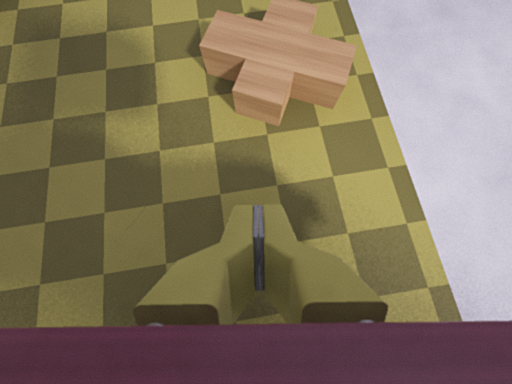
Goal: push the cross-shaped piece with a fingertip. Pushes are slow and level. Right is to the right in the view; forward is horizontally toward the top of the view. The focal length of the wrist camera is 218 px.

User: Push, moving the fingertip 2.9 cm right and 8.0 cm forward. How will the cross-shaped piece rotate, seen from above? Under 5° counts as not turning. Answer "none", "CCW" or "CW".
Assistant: CCW

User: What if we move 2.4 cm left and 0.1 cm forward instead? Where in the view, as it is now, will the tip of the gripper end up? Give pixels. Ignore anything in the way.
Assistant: [199, 226]

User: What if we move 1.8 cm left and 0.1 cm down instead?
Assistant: [214, 229]

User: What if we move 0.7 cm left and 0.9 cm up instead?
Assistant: [239, 226]
